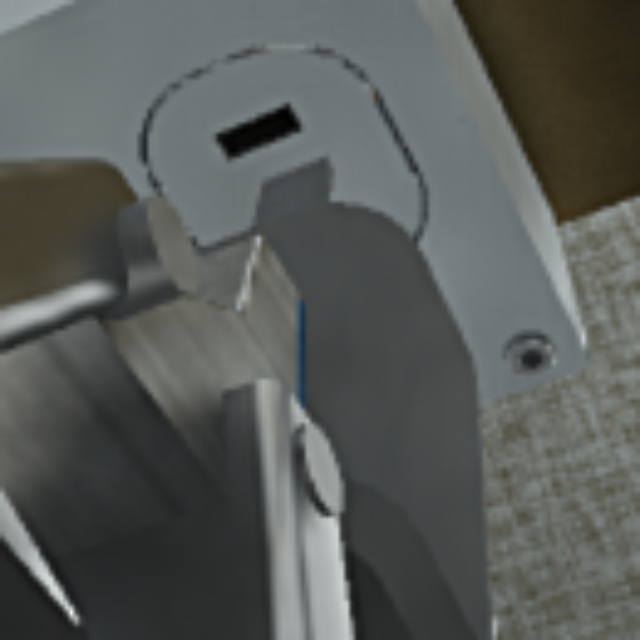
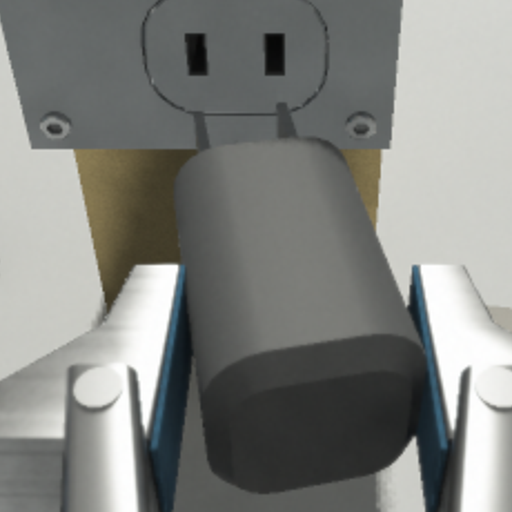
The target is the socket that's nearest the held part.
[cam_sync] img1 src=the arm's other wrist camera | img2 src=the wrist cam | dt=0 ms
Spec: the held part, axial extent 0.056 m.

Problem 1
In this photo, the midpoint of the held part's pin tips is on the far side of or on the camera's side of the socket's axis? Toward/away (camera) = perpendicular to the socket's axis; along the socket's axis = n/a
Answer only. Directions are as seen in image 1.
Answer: camera's side

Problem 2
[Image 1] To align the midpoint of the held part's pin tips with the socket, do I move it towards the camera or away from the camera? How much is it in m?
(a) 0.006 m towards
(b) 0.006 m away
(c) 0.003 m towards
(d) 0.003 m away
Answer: d

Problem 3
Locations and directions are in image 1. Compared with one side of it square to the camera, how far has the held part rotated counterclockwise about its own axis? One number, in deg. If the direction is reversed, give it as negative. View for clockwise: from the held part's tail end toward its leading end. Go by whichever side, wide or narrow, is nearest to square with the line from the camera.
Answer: 31

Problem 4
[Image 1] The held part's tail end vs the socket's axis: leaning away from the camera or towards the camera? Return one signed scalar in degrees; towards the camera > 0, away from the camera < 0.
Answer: 10

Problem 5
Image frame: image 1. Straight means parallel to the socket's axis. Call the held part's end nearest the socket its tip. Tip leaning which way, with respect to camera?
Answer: Away from the camera.
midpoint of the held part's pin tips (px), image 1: [328, 232]
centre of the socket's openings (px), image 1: [287, 180]
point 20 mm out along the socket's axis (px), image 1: [290, 311]
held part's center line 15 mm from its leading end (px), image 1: [317, 315]
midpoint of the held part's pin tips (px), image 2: [240, 122]
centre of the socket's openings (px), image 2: [235, 54]
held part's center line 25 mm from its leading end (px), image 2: [268, 229]
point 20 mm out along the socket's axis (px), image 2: [227, 126]
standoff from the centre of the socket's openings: 0.013 m
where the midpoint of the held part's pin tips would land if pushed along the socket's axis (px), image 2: [244, 78]
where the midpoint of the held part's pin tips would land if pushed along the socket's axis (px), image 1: [323, 154]

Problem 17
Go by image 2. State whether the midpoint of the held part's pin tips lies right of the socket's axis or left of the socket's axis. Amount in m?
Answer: 0.002 m right
